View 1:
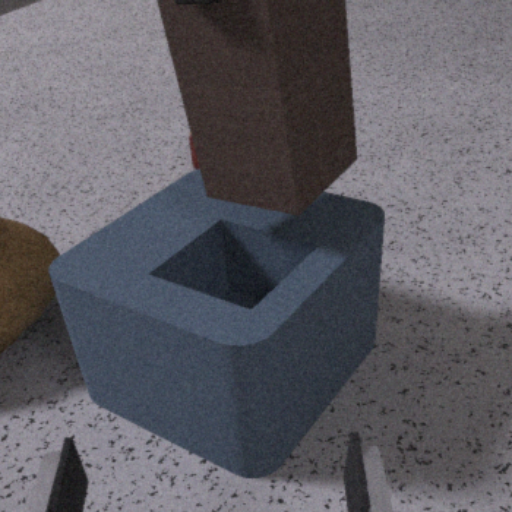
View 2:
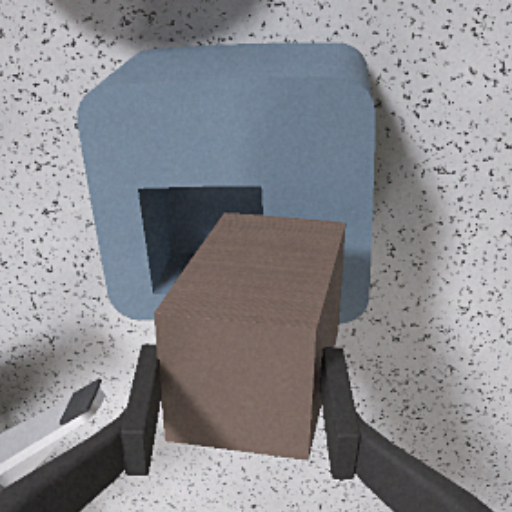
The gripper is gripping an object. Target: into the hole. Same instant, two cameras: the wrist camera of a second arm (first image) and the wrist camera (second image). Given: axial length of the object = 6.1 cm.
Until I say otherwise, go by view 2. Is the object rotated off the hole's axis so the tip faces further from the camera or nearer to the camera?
Further
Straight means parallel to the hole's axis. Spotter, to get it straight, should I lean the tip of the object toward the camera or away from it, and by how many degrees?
Toward the camera, 3°
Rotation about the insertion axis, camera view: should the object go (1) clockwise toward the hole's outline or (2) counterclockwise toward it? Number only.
2
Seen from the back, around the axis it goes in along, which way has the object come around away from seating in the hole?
Clockwise
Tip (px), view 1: (282, 178)
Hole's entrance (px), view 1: (234, 259)
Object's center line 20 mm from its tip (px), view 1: (271, 114)
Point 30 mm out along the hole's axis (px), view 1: (225, 164)
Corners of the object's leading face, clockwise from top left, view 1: (207, 197), (268, 147), (357, 159), (298, 215)
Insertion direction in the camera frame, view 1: [0.08, 0.76, 0.64]
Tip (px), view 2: (283, 272)
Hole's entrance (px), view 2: (204, 242)
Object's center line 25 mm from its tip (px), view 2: (266, 312)
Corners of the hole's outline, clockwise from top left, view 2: (137, 188), (261, 185), (267, 294), (153, 293)
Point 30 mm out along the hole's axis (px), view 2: (185, 291)
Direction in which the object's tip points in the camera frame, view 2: [0.23, -0.60, 0.77]
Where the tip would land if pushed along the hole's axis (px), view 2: (287, 247)
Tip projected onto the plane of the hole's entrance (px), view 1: (283, 223)
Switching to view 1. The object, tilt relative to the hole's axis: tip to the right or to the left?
Right
